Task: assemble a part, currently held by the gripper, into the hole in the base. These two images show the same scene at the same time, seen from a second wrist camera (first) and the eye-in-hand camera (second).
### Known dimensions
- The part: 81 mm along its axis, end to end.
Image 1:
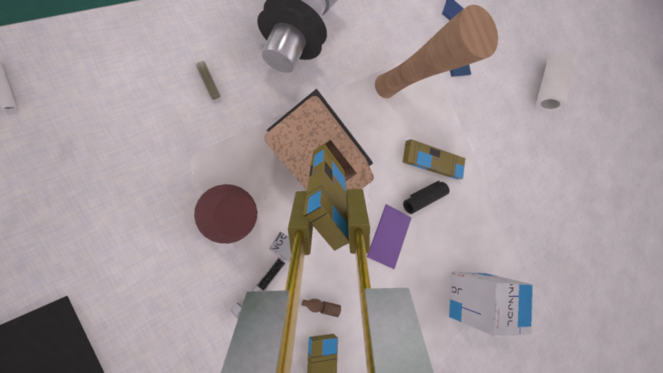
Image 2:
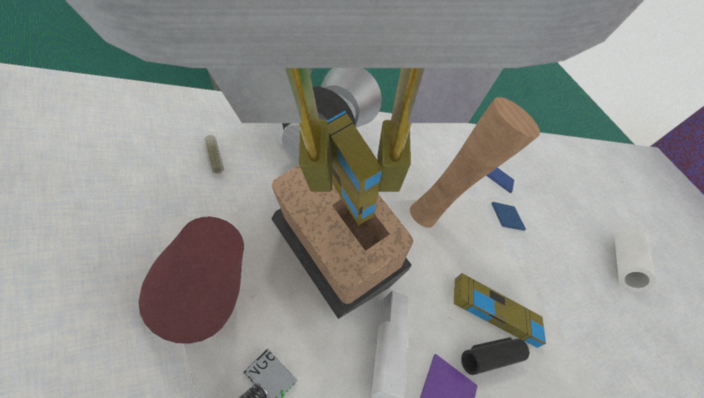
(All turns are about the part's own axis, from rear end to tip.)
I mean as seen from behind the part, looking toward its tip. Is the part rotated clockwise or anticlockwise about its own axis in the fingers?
Anticlockwise
